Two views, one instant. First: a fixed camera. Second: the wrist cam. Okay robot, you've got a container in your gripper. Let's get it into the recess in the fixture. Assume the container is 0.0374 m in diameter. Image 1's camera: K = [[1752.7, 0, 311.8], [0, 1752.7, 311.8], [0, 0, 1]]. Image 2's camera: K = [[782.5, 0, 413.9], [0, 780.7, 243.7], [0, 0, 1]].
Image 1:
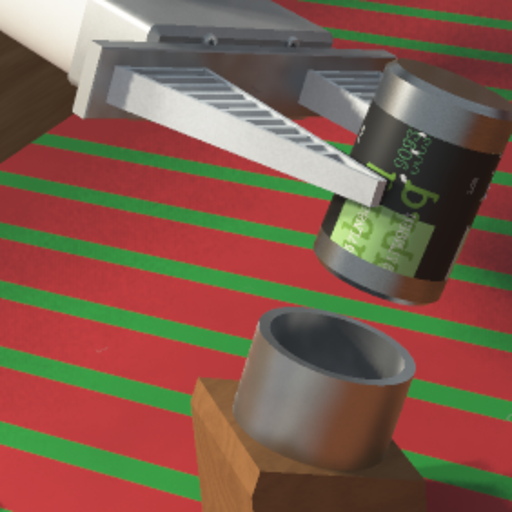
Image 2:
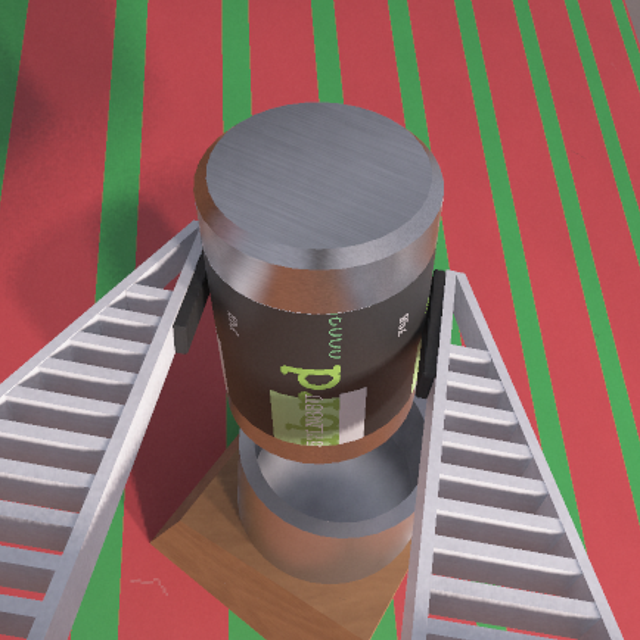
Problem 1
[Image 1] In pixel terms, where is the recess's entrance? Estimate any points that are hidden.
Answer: (337, 344)
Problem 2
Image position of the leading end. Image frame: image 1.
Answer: (374, 277)
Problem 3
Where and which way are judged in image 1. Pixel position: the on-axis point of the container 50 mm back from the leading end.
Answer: (445, 108)
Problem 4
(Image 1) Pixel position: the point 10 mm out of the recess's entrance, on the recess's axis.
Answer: (348, 312)
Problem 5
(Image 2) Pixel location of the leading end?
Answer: (322, 384)
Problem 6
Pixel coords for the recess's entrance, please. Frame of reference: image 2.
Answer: (343, 437)
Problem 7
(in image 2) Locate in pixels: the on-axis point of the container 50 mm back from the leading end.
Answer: (321, 202)
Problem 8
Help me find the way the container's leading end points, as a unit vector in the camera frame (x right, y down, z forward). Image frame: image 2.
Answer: [-0.08, 0.69, 0.72]
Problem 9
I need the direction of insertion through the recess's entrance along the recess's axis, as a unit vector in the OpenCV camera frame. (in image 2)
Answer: [-0.18, 0.67, 0.72]
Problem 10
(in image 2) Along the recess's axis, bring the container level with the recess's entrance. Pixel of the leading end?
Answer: (314, 433)
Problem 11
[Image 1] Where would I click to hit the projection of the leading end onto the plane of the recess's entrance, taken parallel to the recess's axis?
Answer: (352, 342)
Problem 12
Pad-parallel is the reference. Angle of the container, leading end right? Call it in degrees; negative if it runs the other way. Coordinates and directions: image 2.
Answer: 6
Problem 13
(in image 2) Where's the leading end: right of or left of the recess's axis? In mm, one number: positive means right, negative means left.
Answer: -6
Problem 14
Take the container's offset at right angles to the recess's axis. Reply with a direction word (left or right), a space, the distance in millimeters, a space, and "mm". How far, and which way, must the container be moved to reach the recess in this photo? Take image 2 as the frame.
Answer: right 6 mm
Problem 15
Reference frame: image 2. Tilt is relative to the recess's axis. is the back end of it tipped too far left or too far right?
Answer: left
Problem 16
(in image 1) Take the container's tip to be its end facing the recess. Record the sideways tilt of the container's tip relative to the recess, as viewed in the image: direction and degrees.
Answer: Left, 4°
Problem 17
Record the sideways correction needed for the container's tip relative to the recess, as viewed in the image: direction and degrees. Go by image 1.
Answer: Right, 4°
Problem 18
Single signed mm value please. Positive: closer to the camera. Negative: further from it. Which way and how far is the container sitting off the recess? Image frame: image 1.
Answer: -5
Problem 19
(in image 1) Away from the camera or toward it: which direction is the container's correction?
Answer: Toward the camera.
